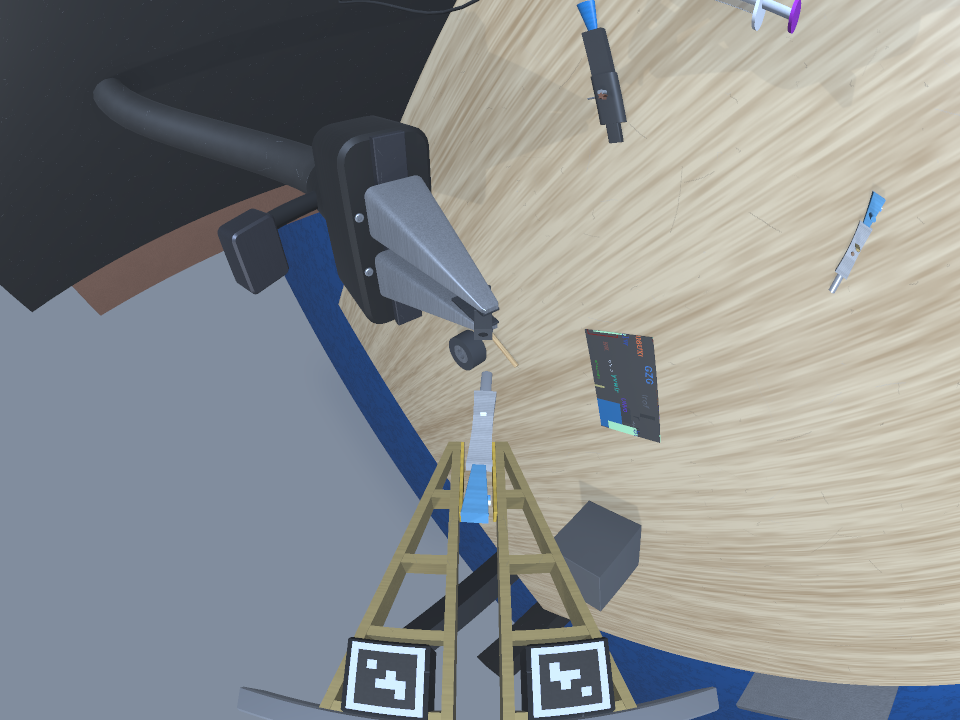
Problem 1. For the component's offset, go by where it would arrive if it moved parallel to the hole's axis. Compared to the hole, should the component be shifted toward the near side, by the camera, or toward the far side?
Toward the far side, 3.8 mm.
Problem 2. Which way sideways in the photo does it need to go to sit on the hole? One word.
left
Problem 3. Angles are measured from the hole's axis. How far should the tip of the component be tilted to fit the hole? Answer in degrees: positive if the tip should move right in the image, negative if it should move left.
-4.0°
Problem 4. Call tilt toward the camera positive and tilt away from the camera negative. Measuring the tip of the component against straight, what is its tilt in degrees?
-4.5°
